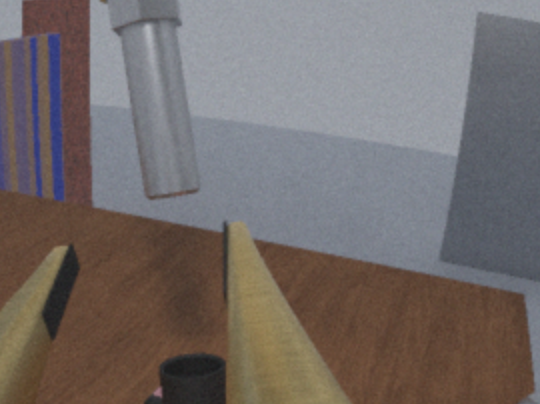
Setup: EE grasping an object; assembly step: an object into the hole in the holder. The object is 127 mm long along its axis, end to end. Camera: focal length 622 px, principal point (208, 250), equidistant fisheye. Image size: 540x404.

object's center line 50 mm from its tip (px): (157, 90)
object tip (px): (173, 195)
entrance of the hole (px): (192, 365)
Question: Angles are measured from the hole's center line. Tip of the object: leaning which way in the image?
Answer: Right
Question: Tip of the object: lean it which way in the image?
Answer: Left
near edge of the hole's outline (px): (193, 376)
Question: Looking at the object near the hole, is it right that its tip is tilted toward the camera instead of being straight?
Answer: Yes
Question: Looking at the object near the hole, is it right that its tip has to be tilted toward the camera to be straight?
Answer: No
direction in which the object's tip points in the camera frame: [0.15, 0.98, 0.14]
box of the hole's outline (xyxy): [163, 354, 220, 376]
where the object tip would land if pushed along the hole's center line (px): (189, 365)
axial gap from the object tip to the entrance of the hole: 85 mm
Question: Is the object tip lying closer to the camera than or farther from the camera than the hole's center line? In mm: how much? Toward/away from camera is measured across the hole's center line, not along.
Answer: Hard to tell from this view: somewhere between 8 mm closer and 4 mm farther. A closer look or another angle would help.
